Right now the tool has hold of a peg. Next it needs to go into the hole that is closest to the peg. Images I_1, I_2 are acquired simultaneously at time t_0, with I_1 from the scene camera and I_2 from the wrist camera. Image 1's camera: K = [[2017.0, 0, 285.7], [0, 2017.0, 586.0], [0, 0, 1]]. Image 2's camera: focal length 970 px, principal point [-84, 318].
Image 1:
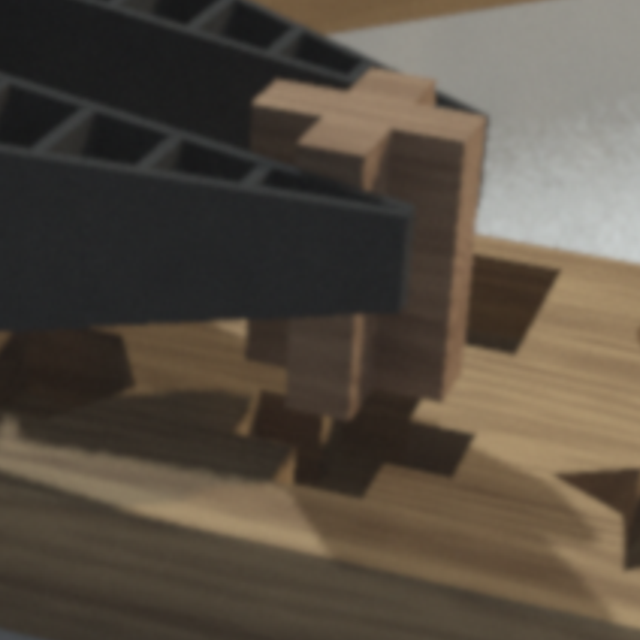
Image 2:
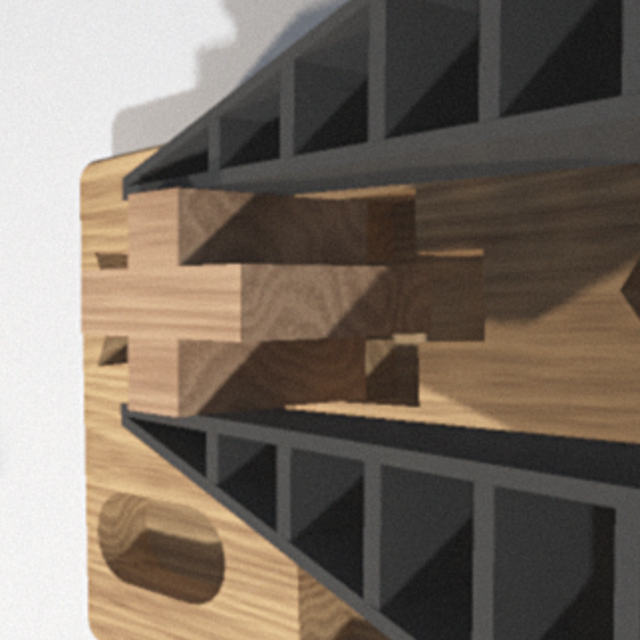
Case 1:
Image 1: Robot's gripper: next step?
It's lined up and straight, so guide it straight in.
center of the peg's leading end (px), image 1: [352, 367]
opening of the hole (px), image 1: [353, 432]
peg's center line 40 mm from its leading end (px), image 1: [367, 124]
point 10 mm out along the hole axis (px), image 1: [356, 377]
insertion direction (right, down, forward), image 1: [-0.04, 0.82, 0.57]
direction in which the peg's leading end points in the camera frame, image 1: [-0.04, 0.82, 0.57]
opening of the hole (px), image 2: [377, 299]
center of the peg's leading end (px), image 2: [338, 300]
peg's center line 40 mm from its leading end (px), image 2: [163, 302]
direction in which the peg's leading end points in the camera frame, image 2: [0.86, -0.02, 0.50]
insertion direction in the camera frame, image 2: [0.87, -0.01, 0.50]
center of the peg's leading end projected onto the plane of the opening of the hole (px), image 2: [381, 300]
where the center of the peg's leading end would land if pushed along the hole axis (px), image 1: [348, 430]
